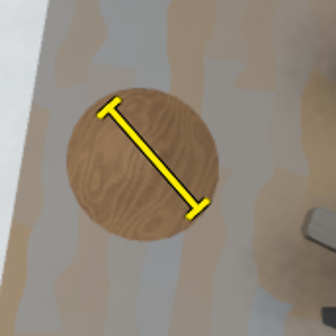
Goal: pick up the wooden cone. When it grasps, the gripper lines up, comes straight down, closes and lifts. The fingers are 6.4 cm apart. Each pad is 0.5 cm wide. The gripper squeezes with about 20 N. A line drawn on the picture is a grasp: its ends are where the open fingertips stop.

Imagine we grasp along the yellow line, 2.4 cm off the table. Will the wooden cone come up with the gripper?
No.
